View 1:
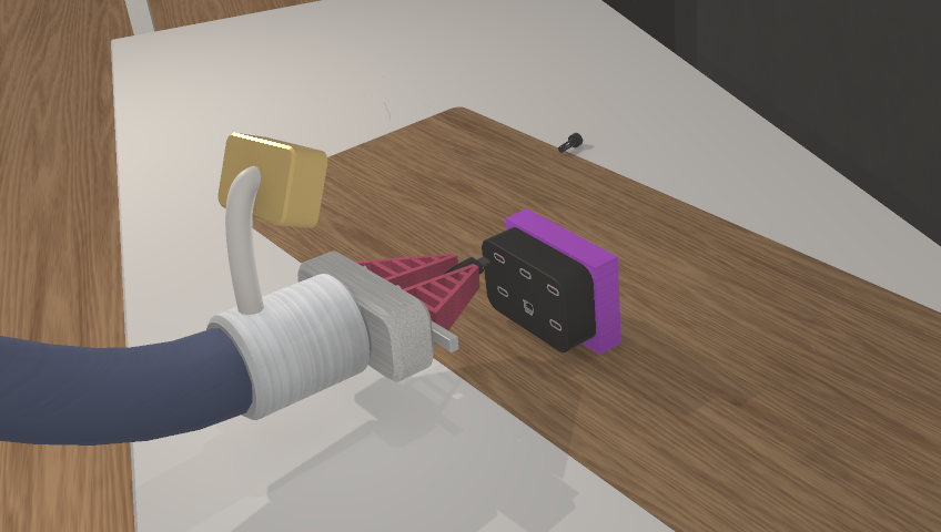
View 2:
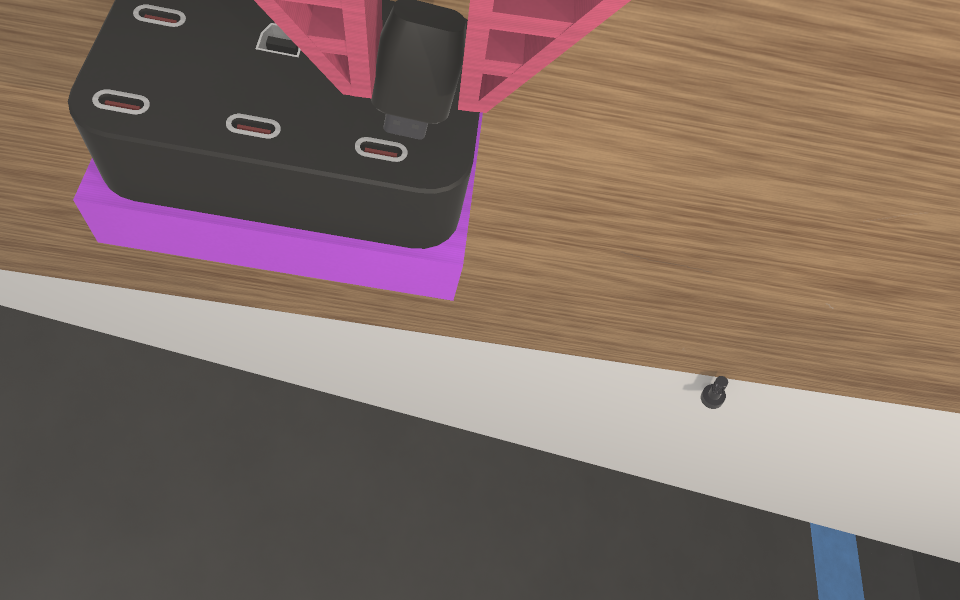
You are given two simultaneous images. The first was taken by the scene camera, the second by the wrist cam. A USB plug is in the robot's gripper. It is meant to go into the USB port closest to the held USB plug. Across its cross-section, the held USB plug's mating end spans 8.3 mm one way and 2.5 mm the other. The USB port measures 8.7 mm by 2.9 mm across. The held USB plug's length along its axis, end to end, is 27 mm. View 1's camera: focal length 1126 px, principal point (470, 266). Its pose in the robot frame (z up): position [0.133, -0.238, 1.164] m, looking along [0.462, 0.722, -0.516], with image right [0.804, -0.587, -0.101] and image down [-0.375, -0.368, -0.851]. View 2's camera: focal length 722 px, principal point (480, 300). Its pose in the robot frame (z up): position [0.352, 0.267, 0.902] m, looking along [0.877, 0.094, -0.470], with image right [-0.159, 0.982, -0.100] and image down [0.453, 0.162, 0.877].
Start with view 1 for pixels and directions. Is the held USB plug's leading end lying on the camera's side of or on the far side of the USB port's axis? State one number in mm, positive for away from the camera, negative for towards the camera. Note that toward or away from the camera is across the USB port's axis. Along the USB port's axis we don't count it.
3.5

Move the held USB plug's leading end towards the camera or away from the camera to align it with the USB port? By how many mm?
Towards, 3.5 mm

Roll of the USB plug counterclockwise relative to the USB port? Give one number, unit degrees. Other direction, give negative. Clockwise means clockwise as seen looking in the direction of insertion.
1.6

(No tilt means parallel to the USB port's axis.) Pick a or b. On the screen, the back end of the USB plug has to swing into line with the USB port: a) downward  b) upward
b

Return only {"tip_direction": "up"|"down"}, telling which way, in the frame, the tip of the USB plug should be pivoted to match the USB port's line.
{"tip_direction": "down"}

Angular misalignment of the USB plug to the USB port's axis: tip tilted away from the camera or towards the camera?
Towards

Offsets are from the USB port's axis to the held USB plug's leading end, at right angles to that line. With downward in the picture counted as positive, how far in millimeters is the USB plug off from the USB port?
-2.5 mm

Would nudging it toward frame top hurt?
Yes
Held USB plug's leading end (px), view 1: (486, 259)
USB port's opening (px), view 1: (499, 258)
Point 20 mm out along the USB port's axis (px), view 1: (473, 270)
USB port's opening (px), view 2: (381, 149)
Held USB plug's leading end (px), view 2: (404, 132)
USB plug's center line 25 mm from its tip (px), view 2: (427, 26)
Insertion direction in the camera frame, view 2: [-0.16, 0.45, 0.88]
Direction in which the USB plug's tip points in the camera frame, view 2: [-0.24, 0.53, 0.81]
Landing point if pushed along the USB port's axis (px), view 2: (402, 153)
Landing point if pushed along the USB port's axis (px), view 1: (495, 255)
